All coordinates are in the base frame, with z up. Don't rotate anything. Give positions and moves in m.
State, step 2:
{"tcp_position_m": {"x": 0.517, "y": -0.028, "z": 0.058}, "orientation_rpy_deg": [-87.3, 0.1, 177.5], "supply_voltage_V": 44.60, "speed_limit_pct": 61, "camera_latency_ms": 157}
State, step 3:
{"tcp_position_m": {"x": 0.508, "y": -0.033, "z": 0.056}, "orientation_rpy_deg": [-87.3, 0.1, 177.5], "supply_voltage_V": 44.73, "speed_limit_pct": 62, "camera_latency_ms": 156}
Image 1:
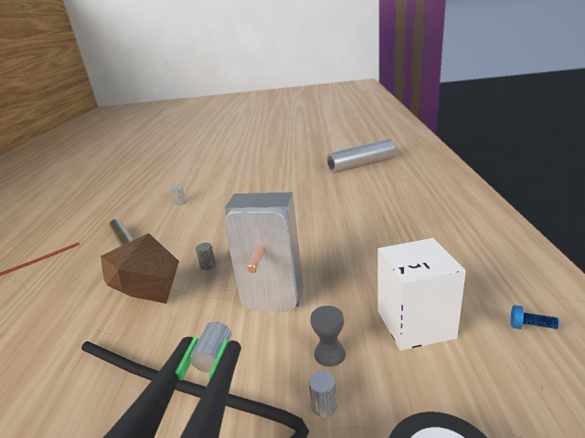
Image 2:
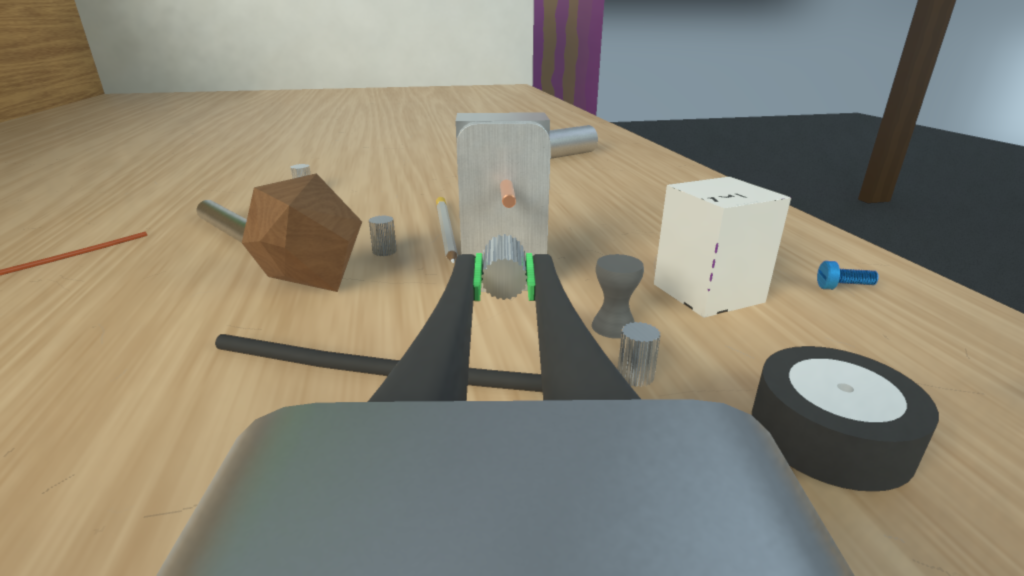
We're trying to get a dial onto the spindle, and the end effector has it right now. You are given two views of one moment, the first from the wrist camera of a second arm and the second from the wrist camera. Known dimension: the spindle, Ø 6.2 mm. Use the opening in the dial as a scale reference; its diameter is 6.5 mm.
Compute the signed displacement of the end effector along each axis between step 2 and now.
{"x": -0.009, "y": -0.005, "z": -0.002}

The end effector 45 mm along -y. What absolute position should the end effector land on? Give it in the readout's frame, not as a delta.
{"x": 0.508, "y": -0.078, "z": 0.056}
